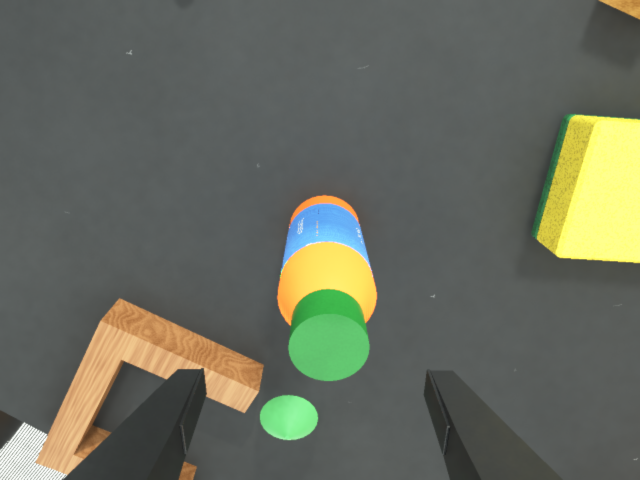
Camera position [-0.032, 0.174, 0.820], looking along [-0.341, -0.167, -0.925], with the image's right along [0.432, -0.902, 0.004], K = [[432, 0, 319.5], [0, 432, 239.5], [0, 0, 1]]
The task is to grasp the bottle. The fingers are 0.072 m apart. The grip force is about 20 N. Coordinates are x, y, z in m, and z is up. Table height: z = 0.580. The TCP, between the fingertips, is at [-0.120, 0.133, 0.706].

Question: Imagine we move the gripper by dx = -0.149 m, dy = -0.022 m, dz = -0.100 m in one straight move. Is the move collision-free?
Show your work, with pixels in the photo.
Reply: Path of the gripper's tip: [315, 381] to [250, 451]
Height above the table: 0.126 m to 0.026 m
Nothing is in the way.
Answer: Yes
